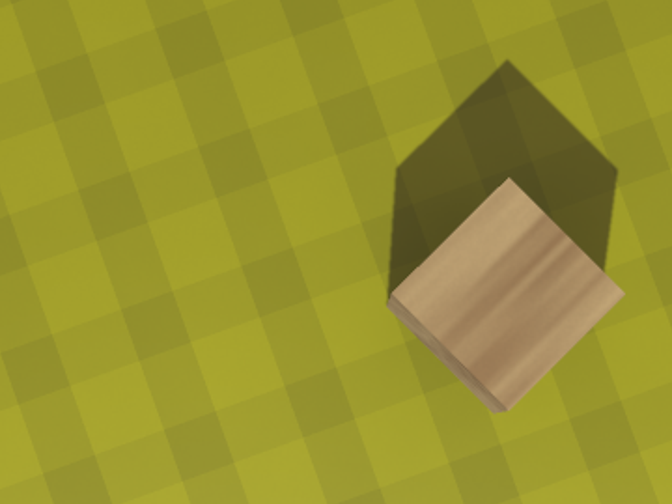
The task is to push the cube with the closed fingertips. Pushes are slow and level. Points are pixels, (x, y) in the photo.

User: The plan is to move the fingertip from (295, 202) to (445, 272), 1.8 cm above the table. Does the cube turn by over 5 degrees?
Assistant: No
